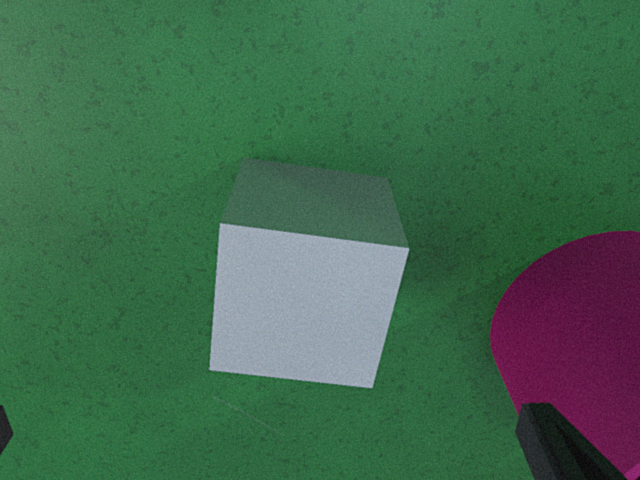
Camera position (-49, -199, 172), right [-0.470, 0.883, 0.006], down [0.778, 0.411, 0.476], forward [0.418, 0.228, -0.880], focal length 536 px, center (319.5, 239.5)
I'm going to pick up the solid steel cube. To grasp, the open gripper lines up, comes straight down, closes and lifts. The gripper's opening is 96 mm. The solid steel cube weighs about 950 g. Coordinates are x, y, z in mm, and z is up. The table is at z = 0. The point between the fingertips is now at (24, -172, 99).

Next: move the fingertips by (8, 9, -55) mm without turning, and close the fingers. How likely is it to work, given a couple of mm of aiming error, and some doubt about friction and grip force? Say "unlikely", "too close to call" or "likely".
likely
